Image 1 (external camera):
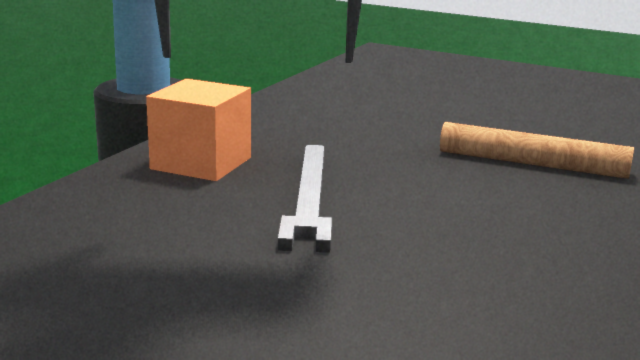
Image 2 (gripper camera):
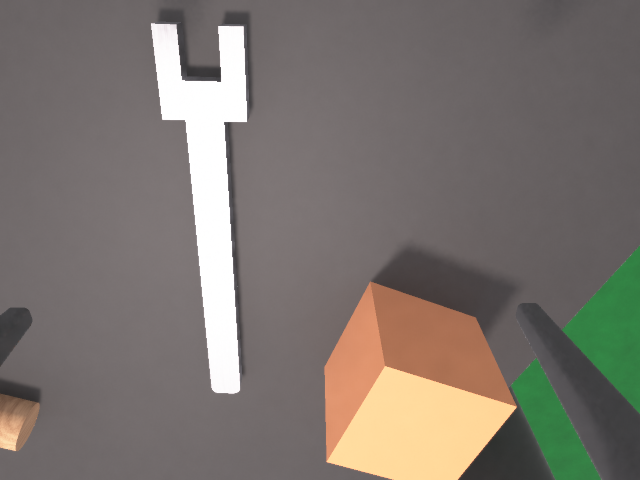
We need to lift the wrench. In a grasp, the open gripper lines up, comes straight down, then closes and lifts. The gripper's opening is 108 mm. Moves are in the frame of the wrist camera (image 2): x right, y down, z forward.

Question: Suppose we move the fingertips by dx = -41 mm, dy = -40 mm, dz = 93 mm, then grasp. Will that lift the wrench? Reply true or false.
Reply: true

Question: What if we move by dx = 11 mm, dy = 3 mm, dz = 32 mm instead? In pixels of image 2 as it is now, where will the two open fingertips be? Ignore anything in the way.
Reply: (135, 307) and (510, 304)

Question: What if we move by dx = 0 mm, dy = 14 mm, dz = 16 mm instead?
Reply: (67, 360) and (492, 357)
